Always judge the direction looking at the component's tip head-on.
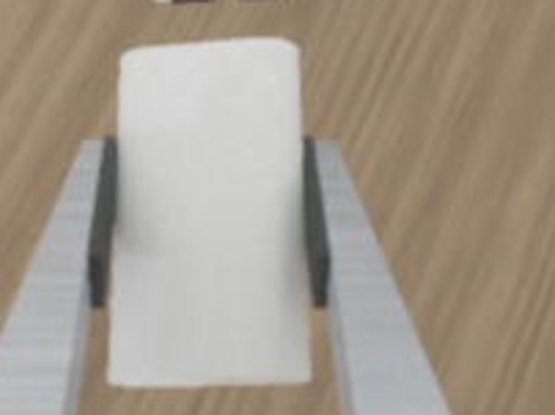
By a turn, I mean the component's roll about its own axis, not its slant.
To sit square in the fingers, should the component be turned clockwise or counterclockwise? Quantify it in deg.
Counterclockwise, 13°
